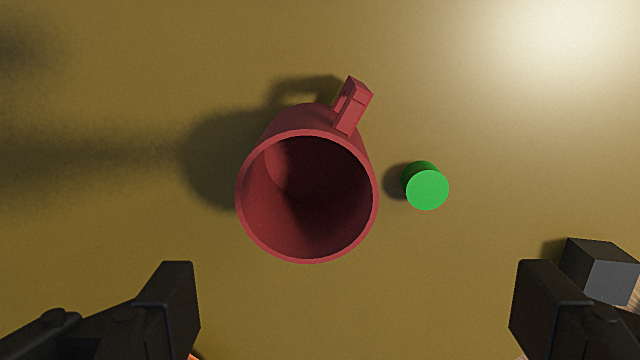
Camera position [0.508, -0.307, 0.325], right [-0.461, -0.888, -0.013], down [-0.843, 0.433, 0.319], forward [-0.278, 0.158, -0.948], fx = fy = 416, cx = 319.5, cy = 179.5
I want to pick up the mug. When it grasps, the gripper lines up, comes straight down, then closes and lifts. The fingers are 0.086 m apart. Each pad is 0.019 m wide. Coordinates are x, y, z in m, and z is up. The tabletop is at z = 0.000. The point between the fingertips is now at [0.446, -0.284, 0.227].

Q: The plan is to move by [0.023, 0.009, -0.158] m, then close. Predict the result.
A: It slips out of the fingers as they lift.

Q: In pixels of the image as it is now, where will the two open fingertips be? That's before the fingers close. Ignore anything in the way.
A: [238, 126] and [377, 124]

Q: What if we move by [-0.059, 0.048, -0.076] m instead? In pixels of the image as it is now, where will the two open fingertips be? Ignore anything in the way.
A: [225, 334] and [395, 333]

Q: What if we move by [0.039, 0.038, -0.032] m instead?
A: [67, 195] and [322, 194]

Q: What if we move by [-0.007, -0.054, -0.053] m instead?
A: [367, 173] and [596, 171]

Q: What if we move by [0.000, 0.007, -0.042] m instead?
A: [213, 238] and [445, 237]

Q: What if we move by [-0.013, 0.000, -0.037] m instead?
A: [246, 265] and [481, 264]

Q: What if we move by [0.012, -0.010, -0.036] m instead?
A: [234, 197] and [483, 195]

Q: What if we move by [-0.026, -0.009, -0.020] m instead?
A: [278, 310] and [538, 309]

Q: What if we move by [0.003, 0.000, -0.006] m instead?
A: [199, 276] and [501, 275]
